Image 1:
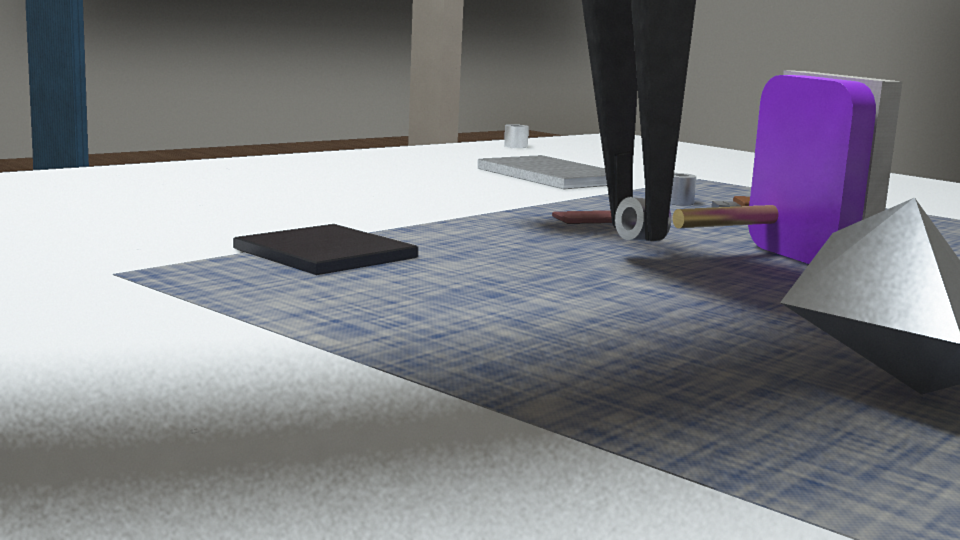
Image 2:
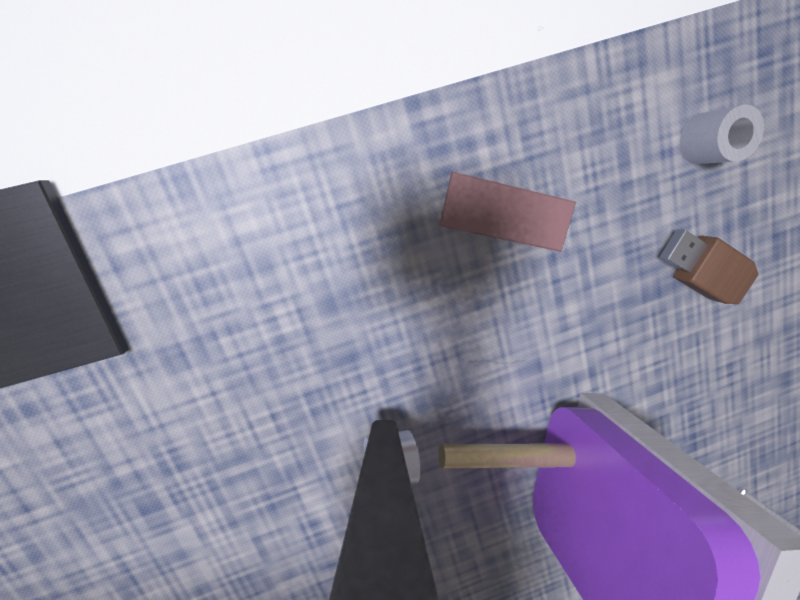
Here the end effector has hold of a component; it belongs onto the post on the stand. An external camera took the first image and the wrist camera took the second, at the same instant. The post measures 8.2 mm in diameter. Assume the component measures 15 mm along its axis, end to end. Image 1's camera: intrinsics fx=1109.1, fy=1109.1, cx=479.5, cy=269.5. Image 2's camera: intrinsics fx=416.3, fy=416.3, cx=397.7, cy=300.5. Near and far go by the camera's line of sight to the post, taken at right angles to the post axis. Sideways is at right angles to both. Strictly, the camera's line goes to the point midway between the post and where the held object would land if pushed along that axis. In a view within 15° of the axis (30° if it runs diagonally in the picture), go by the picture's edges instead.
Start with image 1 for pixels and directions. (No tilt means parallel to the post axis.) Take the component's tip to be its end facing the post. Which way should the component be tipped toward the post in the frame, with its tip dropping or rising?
rising
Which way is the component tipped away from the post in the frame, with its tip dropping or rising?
dropping
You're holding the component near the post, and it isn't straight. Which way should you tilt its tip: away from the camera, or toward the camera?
toward
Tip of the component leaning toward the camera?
No
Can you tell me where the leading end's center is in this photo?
(657, 220)
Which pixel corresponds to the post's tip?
(678, 218)
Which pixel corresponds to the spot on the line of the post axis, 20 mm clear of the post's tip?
(637, 220)
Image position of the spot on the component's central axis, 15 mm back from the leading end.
(629, 218)
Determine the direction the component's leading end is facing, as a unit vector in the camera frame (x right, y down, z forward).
[0.84, 0.03, 0.55]
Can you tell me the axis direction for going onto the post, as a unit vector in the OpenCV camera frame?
[0.90, -0.06, 0.43]
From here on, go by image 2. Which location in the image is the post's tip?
(441, 456)
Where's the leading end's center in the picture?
(412, 456)
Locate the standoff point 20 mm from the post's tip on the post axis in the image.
(385, 456)
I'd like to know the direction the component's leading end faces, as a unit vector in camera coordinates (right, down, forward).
[0.96, -0.07, 0.28]
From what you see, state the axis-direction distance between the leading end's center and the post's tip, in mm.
10.5 mm
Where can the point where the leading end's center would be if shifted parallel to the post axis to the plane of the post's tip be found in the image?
(441, 455)
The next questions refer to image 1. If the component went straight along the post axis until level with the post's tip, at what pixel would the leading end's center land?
(678, 219)
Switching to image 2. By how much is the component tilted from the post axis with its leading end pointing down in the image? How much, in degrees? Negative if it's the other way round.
-9
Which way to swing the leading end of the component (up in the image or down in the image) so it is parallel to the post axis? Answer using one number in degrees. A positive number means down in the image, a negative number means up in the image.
9
